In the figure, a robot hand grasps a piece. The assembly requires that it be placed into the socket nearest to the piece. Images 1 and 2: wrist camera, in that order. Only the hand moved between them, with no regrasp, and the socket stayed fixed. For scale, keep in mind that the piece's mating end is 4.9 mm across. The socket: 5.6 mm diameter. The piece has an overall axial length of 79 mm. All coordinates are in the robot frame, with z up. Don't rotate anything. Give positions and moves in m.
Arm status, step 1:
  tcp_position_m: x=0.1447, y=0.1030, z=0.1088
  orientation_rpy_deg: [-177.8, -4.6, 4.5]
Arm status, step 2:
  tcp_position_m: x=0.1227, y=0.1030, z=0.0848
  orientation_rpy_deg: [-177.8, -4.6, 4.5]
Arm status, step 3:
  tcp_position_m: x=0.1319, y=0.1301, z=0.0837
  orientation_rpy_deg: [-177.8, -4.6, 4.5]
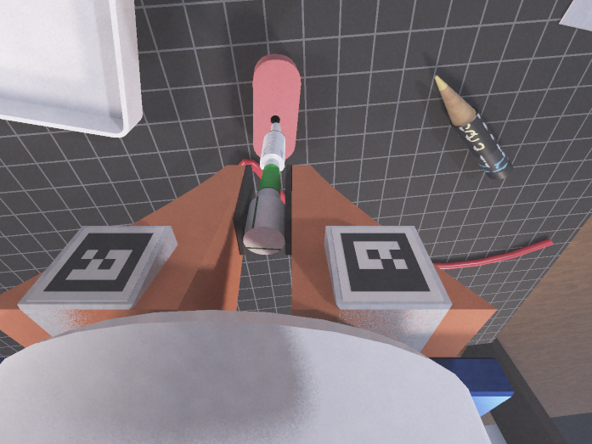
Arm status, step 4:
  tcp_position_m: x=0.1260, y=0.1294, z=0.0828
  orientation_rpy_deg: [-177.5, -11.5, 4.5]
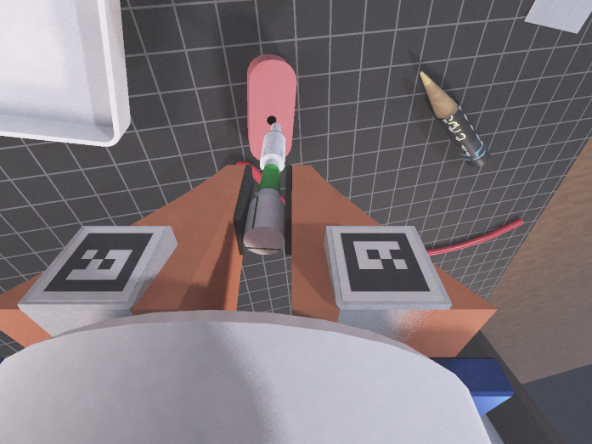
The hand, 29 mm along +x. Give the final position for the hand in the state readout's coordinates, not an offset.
x=0.1550, y=0.1294, z=0.0828
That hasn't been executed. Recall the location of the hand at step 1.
x=0.1447, y=0.1030, z=0.1088
